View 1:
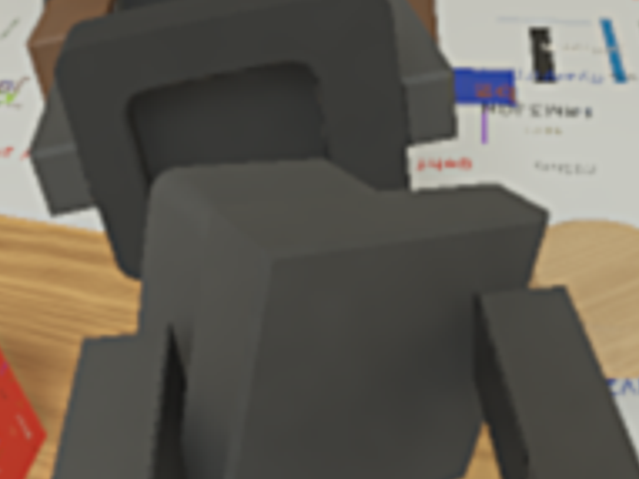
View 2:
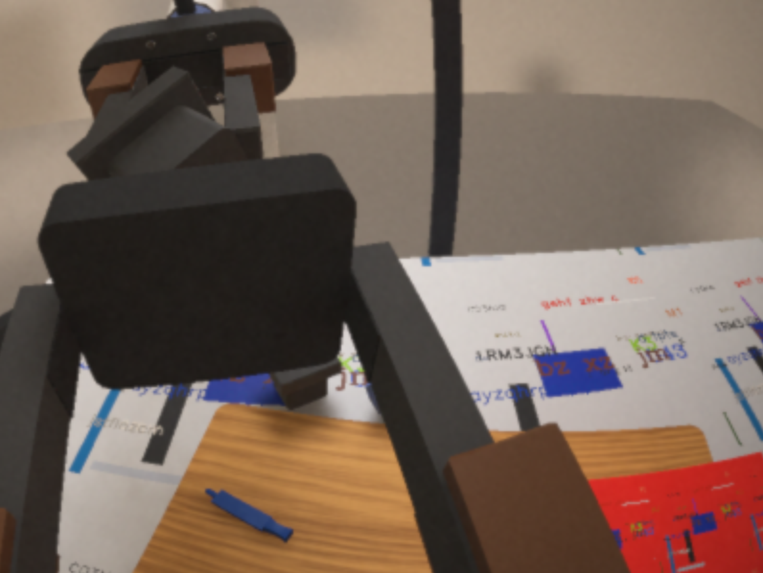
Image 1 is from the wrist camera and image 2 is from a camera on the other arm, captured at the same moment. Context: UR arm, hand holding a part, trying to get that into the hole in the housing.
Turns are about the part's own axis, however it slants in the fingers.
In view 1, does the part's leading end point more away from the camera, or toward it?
Away
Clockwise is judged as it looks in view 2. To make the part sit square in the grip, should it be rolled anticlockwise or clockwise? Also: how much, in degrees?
Clockwise, 20 degrees
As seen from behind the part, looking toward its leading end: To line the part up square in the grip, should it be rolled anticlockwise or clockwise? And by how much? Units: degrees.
Anticlockwise, 20 degrees
